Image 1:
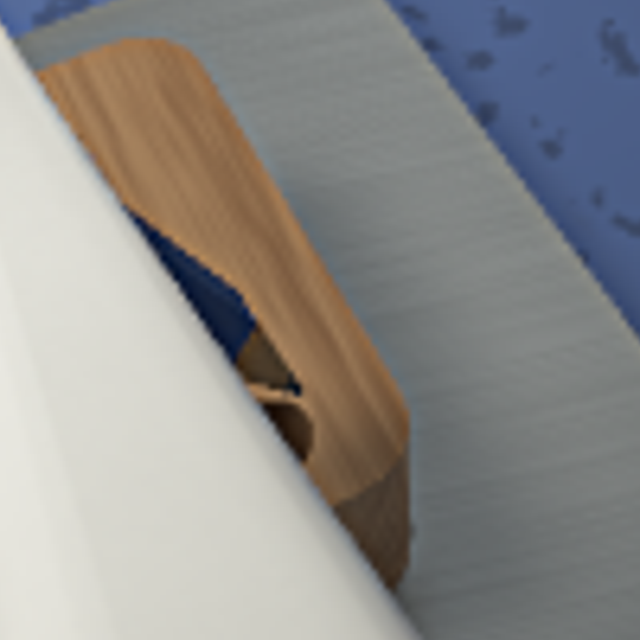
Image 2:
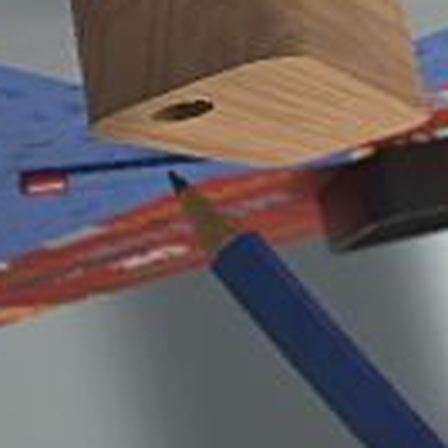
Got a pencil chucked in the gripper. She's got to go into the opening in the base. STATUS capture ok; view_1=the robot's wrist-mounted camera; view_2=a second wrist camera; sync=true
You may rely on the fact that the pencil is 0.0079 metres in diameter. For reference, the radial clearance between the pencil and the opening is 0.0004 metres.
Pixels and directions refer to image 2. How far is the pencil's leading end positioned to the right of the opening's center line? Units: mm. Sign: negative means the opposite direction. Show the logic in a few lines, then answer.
Leading end at (168, 171), opening at (182, 111)
Gap along the axis ≈ 7.5 mm
Pushed straight in, it lands at (158, 118)
Its miss has a component of 24.9 px to the left
Scale that way ≈ 7.44 px/mm
Offset = 24.9 / 7.44 = 3.3 mm
So: -3.3

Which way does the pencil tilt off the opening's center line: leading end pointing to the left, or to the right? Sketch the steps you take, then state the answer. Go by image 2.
Leading end at (168, 171)
30 mm back along its center line: (315, 345)
If it were straight, that would be at (219, 395)
The difference has a component of 104.0 px to the right
At about 7.77 px/mm, that's 104.0 / 7.77 = 13.4 mm
Its back end leans asin(13.4 / 30) = 27° that way, so its leading end points to the left
So: left
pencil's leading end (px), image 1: (300, 391)
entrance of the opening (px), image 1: (267, 438)
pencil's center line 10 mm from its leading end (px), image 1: (239, 349)
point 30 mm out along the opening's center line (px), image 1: (239, 251)
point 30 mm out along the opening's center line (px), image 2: (230, 332)
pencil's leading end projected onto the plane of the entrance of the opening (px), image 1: (304, 433)
